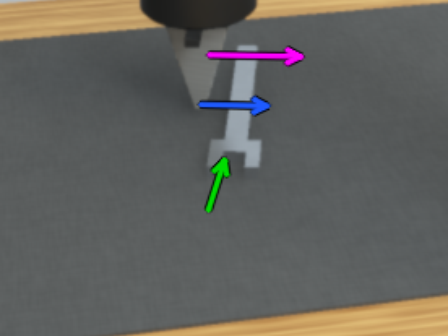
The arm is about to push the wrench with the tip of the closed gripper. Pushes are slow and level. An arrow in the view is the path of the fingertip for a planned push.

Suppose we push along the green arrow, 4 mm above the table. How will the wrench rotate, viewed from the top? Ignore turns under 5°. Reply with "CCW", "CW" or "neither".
neither

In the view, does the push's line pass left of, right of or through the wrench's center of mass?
Through it

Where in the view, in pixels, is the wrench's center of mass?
(240, 111)

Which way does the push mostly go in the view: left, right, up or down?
up
